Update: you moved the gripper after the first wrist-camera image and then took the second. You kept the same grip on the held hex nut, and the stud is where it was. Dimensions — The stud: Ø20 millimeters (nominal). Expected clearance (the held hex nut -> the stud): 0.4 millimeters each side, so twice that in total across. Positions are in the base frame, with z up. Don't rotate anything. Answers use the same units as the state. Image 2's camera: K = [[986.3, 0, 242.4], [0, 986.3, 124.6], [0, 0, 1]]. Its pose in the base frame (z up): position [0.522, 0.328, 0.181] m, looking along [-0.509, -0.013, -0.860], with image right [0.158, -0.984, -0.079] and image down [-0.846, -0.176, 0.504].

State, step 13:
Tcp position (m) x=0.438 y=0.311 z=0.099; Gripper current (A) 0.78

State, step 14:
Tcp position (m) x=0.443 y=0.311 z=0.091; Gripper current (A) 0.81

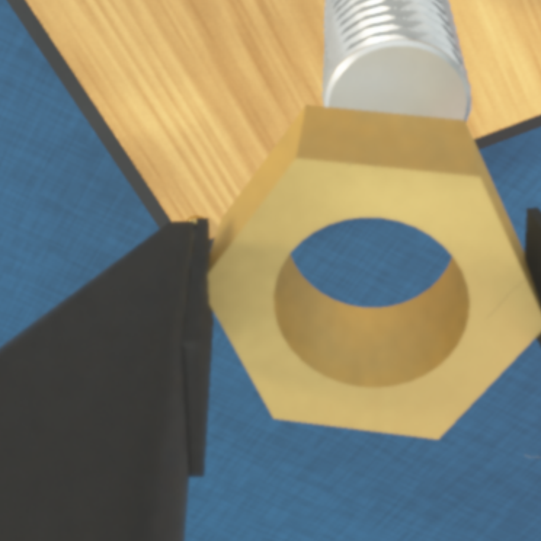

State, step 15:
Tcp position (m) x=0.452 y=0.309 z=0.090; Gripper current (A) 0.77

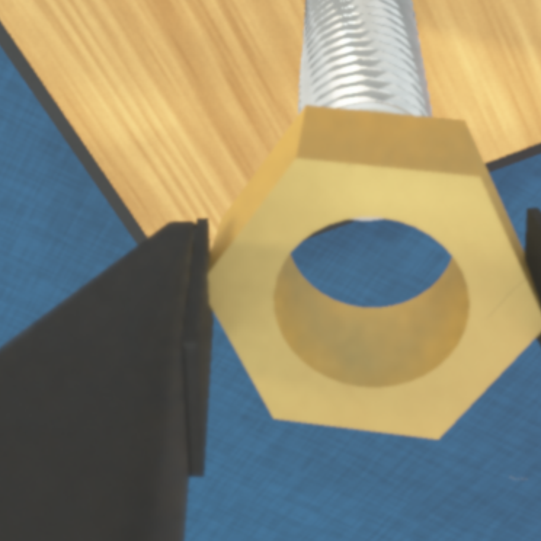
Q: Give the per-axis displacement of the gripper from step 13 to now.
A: x=0.014 y=-0.002 z=-0.009
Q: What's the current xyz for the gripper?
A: x=0.452 y=0.309 z=0.090
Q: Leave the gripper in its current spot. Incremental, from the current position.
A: x=0.000 y=0.000 z=0.000
